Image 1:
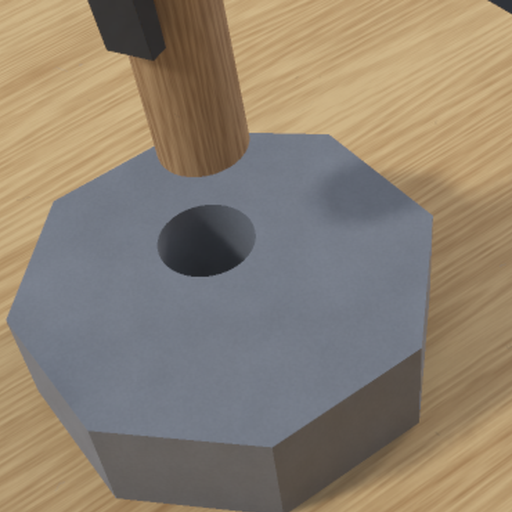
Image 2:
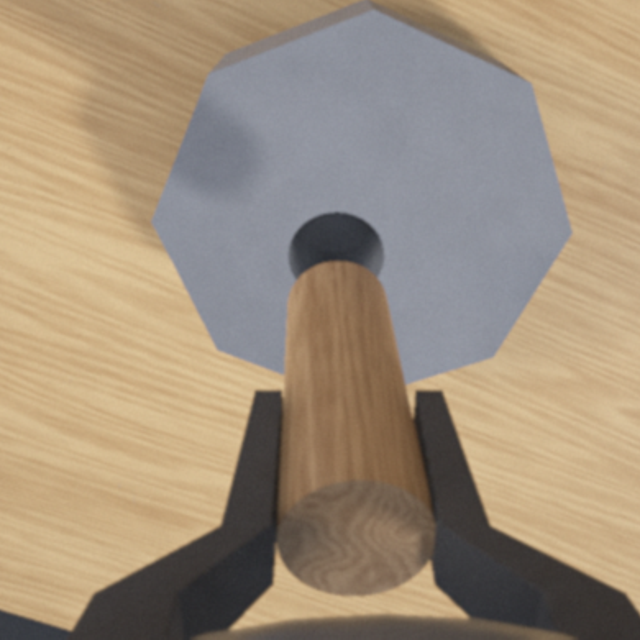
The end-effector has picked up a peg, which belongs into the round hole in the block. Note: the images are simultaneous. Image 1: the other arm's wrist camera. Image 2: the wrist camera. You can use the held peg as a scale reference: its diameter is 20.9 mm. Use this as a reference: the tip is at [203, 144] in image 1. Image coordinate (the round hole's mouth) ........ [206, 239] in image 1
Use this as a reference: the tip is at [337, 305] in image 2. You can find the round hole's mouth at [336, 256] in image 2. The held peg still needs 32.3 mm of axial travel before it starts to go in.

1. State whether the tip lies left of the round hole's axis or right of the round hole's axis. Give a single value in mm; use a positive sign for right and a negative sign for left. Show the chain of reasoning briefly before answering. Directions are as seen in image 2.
Tip at [337, 305], round hole at [336, 256]
Gap along the axis ≈ 32.3 mm
Pushed straight in, it lands at [335, 240]
Its miss has a component of 0.3 px left
Scale that way ≈ 3.92 px/mm
Offset = 0.3 / 3.92 = 0.1 mm
=> -0.1
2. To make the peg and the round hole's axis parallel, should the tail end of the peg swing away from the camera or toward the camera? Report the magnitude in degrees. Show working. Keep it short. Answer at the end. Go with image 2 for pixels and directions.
If it were straight, the peg would be seen about 30° from end-on
It's seen about 32° from end-on
Its tail end leans 32 - 30 = 2° away from the camera, so its tip points toward the camera
=> 2° toward
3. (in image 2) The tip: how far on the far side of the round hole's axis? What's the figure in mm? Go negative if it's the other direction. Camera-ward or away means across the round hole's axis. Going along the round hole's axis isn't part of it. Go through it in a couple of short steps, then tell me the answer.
Image 2: tip at [337, 305], round hole at [336, 256]
Image 1: tip at [203, 144], round hole at [206, 239]
Let g be the gap along the axis, d the offset away from image 2's camera, and s the offset to the right in image 2
s ≈ -0.1 mm
In image 2 it looks 10.2 mm out along the axis: 0.44 g + 0.9 d = 10.2
In image 1 it looks 20.8 mm out along the axis: 0.7 g + 0.44 d - 0.56 s = 20.8
Solving: g = 32.5 mm, d = -4.6 mm
=> -4.6
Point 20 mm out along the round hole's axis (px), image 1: [194, 180]
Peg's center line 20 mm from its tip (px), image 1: [185, 71]
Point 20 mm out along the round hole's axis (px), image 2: [337, 295]
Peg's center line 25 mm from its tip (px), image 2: [343, 381]
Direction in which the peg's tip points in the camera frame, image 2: [-0.02, -0.38, 0.92]
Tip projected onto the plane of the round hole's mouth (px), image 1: [221, 244]
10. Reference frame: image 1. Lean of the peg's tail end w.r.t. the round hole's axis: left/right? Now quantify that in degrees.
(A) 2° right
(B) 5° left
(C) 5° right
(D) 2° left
D
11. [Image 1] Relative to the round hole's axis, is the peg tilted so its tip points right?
Yes
